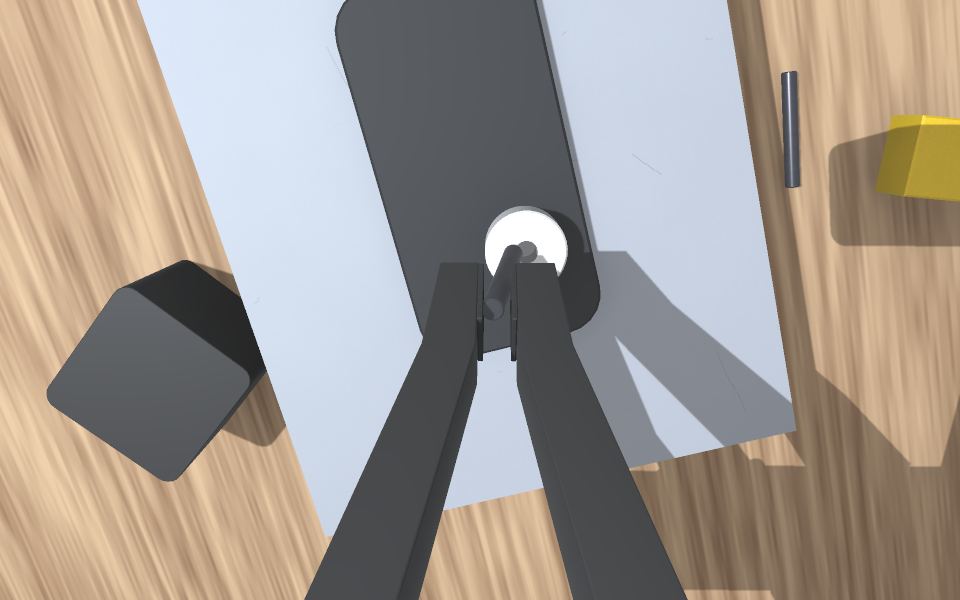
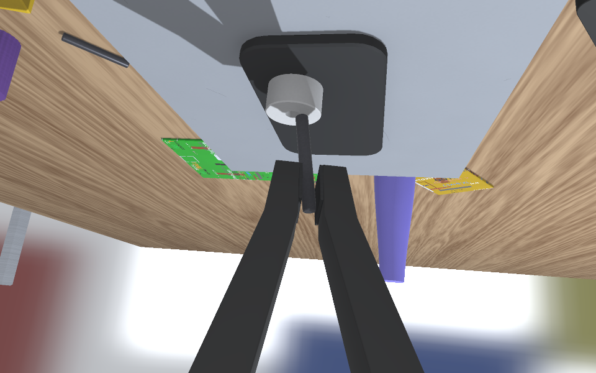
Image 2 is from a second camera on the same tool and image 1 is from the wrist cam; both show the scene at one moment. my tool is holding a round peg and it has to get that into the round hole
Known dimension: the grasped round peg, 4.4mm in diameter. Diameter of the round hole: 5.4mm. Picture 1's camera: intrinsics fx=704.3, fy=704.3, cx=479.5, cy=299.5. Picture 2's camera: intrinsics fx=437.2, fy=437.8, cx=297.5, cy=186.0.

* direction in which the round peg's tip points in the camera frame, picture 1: [0.16, -0.37, 0.92]
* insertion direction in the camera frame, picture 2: [0.09, -0.96, 0.27]
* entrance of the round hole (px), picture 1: (526, 252)
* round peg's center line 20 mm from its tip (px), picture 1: (502, 283)
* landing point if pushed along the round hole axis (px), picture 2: (301, 115)
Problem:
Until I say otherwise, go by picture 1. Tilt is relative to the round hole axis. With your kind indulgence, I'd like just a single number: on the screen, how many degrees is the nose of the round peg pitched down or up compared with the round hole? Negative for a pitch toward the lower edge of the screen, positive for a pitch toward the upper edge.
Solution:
+8°
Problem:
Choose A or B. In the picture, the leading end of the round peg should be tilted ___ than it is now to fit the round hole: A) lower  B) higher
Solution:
A
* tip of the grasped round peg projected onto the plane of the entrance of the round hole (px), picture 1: (513, 252)
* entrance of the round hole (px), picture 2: (293, 114)
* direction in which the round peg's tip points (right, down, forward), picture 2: [-0.07, -0.92, 0.39]
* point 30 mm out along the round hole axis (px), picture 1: (534, 280)
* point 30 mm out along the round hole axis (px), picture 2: (284, 198)
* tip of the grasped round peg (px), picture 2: (301, 116)
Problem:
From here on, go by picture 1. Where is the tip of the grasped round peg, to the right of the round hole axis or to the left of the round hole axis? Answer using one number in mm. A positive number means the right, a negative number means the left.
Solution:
-3.0
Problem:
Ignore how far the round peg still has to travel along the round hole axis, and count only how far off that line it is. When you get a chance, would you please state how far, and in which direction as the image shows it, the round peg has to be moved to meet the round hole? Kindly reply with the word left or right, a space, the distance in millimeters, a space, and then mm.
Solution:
right 3.0 mm
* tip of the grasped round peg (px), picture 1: (513, 253)
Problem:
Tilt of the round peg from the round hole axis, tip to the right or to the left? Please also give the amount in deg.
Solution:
right, 8°
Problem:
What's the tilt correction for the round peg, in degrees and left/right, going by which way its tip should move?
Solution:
8° left
